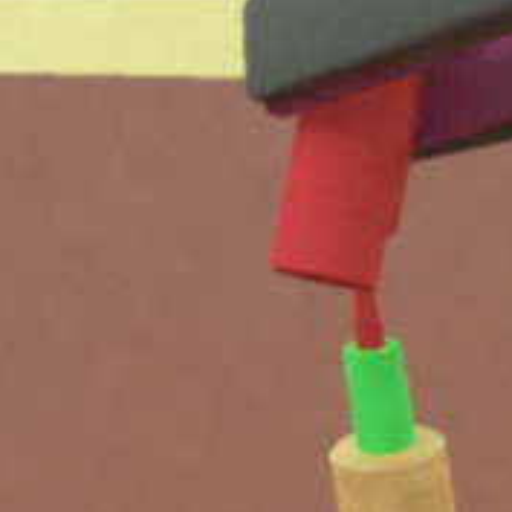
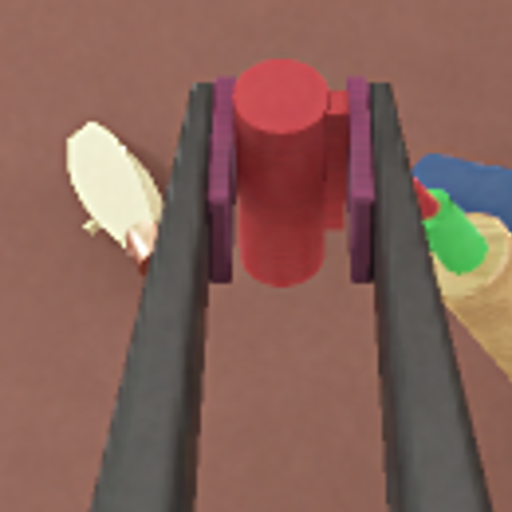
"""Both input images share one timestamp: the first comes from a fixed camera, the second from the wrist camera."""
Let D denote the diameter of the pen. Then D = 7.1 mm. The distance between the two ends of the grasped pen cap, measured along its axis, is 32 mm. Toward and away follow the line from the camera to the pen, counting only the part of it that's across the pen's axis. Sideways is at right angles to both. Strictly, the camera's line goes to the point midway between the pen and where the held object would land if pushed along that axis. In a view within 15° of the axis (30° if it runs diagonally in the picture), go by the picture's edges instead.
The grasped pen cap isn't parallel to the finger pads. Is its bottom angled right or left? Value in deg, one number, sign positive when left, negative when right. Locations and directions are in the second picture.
0

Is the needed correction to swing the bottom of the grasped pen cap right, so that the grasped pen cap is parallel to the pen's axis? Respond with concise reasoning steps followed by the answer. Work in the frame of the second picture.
Bottom at (282, 252)
30 mm back along its center line: (281, 105)
If it were straight, that would be at (161, 126)
The difference has a component of 104.1 px right
At about 8.55 px/mm, that's 104.1 / 8.55 = 12.2 mm
Its upper end leans asin(12.2 / 30) = 24° that way, so its bottom points left
=> yes

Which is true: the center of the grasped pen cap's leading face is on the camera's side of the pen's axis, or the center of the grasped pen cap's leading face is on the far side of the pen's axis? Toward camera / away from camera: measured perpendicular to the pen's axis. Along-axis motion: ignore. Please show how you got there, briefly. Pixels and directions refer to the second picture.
The second picture: bottom at (282, 252), pen at (402, 177)
The first picture: bottom at (323, 280), pen at (361, 278)
Let g be the gap along the axis, d the offset away from the second picture's camera, and s the offset to the right in the second picture
s ≈ -18.3 mm
In the second picture it looks 2.4 mm out along the axis: 0.67 g + 0.74 d + 0.04 s = 2.4
In the first picture it looks 0.3 mm out along the axis: 0.96 g + 0.07 d + 0.27 s = 0.3
Solving: g = 5.5 mm, d = -0.8 mm
=> camera's side
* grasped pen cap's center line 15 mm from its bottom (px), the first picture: (350, 136)
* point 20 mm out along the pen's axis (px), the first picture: (333, 100)
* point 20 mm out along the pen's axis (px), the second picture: (333, 93)
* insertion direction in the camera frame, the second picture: [0.47, 0.57, 0.67]
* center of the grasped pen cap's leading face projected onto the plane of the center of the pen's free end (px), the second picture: (301, 272)
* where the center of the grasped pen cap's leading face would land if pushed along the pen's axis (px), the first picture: (331, 331)

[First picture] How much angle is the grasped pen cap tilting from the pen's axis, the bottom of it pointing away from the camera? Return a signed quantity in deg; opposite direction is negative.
-21

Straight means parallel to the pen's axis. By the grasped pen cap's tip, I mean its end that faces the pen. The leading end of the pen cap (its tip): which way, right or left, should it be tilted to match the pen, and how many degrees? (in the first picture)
Right, 20°
